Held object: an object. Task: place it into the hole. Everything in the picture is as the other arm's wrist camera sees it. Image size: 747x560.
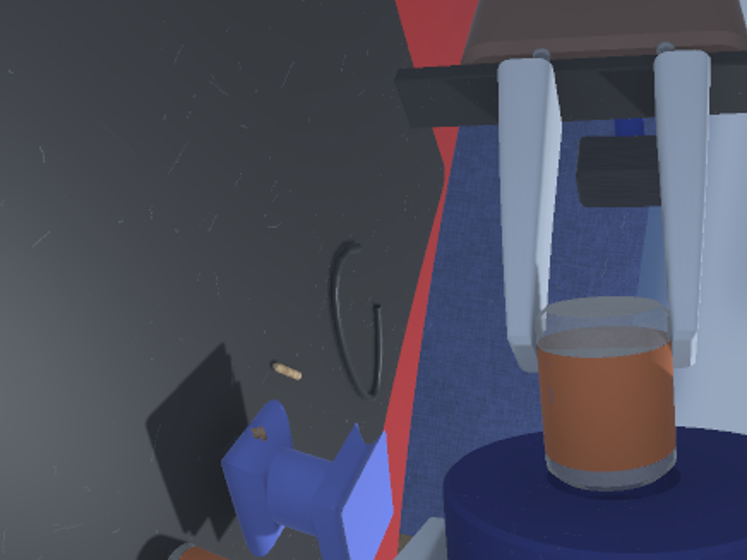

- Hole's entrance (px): (613, 475)
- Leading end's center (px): (612, 467)
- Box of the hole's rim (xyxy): [546, 455, 681, 500]
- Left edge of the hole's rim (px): (546, 474)
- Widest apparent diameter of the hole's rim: 134 px
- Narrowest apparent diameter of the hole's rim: 44 px
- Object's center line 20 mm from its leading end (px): (606, 380)
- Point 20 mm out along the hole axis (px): (613, 386)
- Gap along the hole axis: 2.0 mm
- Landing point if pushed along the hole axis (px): (612, 476)

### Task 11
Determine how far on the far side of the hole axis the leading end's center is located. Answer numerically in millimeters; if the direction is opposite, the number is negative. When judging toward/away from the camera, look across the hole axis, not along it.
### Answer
-0.3

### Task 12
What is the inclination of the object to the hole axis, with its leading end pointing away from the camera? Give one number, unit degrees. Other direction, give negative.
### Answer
4.8

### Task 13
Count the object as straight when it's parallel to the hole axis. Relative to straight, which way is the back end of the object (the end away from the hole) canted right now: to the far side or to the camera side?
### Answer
Camera side

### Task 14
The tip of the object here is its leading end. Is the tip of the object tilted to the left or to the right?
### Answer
The tip is tilted to the right.

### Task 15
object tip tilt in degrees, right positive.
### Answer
3.0
